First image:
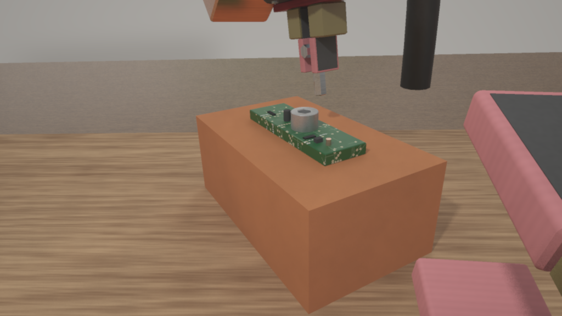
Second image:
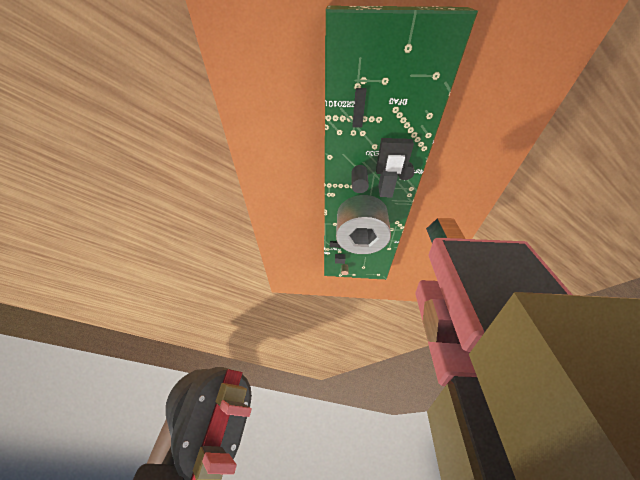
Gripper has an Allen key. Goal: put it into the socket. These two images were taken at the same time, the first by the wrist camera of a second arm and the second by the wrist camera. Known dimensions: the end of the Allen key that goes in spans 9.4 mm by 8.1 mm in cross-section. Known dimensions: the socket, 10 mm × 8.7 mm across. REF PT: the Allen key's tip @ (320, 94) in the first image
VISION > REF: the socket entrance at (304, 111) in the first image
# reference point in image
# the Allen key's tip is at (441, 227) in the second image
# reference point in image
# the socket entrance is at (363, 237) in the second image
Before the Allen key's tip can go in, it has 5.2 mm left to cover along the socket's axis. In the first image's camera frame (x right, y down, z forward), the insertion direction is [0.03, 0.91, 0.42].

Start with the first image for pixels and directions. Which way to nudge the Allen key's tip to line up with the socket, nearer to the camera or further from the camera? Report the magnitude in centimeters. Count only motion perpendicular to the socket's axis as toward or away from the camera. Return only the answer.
nearer, 2.23 cm
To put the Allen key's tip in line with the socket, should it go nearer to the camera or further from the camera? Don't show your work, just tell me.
nearer
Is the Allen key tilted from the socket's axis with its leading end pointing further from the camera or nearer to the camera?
nearer
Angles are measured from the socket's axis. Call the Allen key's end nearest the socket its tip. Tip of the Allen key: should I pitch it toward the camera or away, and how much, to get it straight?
Away, 6.7°
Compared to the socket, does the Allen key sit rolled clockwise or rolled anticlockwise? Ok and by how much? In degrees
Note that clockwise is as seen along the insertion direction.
anticlockwise, 1.3°
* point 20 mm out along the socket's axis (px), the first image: (304, 82)
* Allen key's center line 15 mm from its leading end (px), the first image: (319, 74)
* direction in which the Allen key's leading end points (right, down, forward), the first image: [0.11, 0.95, 0.30]
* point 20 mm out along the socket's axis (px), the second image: (365, 286)
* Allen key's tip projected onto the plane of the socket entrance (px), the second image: (437, 216)
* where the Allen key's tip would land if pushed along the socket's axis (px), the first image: (320, 101)
